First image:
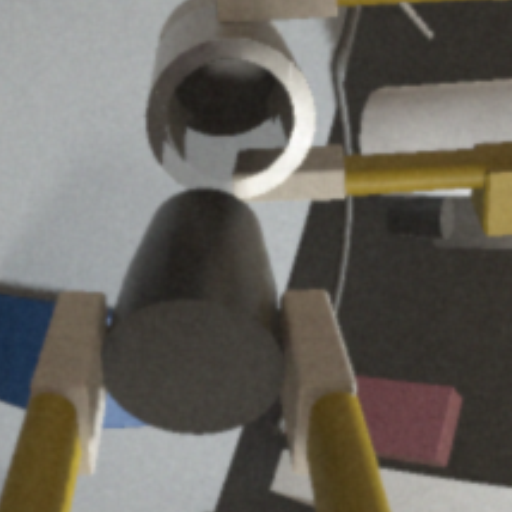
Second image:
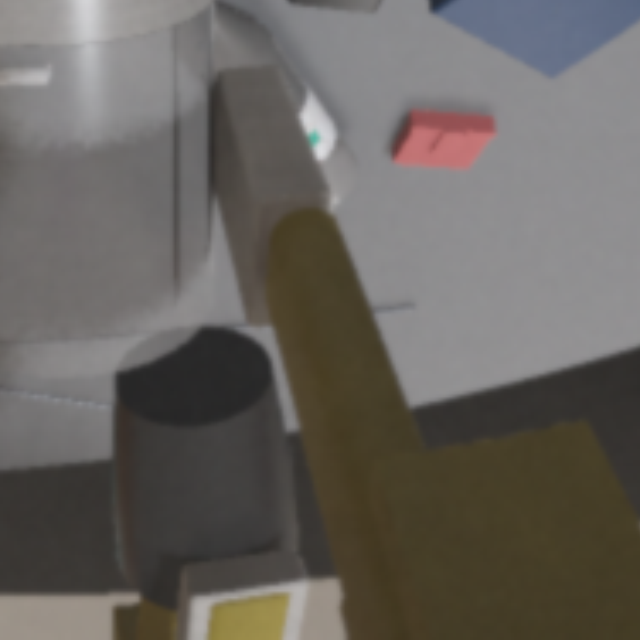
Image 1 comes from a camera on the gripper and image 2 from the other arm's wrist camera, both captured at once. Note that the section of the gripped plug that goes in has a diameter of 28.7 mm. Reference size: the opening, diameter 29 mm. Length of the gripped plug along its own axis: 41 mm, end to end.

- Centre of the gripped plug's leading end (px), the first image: (205, 237)
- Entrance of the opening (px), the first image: (230, 121)
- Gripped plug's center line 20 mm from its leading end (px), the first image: (199, 295)
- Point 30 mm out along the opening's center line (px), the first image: (238, 173)
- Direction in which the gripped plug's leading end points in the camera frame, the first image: [0.10, -0.37, 0.92]
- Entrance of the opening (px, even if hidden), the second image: (69, 295)
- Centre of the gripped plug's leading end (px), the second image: (193, 373)
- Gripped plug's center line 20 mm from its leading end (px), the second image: (201, 464)
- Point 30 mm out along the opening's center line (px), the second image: (76, 461)
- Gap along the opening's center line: 20.3 mm
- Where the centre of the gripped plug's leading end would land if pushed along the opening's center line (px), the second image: (195, 259)
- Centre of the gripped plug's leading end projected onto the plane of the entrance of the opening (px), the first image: (203, 197)

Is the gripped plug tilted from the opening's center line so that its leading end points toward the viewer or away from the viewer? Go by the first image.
Toward

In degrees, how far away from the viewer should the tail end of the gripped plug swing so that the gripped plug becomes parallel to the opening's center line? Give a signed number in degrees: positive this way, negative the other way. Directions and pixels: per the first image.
-5

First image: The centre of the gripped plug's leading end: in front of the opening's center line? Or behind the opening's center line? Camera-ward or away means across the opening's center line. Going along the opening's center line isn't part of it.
Behind

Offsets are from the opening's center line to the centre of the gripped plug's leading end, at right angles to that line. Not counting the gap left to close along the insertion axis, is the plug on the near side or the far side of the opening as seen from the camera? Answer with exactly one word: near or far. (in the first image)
far

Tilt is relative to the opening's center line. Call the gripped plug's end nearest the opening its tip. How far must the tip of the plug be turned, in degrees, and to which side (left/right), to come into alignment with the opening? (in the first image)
4 degrees, left

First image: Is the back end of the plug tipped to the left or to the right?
left

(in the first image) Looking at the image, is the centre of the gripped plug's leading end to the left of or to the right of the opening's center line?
Left

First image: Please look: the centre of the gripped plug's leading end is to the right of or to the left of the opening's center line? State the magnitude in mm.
7.5 mm left

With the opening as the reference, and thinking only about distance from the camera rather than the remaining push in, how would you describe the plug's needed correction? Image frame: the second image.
Closer to the camera
